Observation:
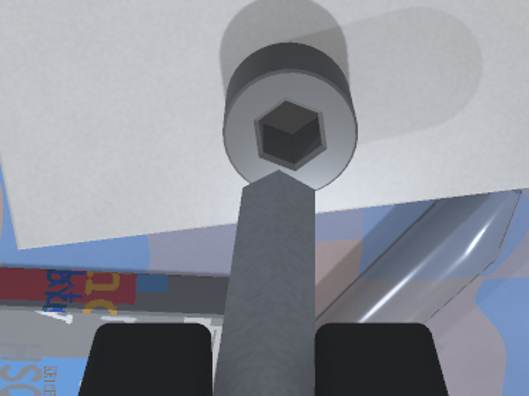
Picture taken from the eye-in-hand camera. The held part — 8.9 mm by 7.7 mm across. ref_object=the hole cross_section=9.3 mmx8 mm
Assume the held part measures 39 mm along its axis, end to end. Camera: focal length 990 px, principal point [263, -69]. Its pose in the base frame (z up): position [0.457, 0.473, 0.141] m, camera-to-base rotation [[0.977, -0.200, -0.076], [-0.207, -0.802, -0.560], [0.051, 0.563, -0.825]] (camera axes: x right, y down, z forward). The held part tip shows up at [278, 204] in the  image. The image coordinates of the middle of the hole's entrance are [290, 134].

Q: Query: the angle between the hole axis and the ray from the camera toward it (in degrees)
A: 23 degrees

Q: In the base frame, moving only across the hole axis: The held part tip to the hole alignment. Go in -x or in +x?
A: +x

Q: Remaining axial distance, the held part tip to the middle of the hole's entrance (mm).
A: 26.3 mm

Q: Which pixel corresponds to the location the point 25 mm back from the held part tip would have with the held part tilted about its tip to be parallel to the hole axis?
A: [283, 348]

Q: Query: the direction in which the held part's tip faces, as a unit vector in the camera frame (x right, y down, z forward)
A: [0.05, -0.24, 0.97]

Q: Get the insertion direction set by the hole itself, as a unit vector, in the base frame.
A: [-0.03, -0.38, -0.92]

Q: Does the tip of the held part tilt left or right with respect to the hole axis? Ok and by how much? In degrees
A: right, 3 degrees

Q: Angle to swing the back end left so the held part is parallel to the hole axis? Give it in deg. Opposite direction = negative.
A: -3

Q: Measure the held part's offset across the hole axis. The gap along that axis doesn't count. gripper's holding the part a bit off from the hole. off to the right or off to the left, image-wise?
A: to the left

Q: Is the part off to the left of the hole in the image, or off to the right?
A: It's off to the left.

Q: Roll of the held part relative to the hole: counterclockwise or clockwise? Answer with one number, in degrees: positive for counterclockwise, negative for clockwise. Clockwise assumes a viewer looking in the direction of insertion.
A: -8

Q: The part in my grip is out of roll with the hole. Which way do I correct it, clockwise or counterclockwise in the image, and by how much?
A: Counterclockwise, by 8°.

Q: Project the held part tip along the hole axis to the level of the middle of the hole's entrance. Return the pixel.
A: [275, 111]

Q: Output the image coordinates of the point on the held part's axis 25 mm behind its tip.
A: [267, 358]

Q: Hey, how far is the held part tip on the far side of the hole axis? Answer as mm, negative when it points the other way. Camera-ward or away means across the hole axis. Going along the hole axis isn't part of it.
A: -3.4

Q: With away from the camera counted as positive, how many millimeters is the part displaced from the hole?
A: -3.4 mm

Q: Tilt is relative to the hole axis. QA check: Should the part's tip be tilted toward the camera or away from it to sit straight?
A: The tip should be tilted 2° away from the camera.

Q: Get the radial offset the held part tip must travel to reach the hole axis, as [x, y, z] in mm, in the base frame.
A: [1.2, -3.4, 1.4]
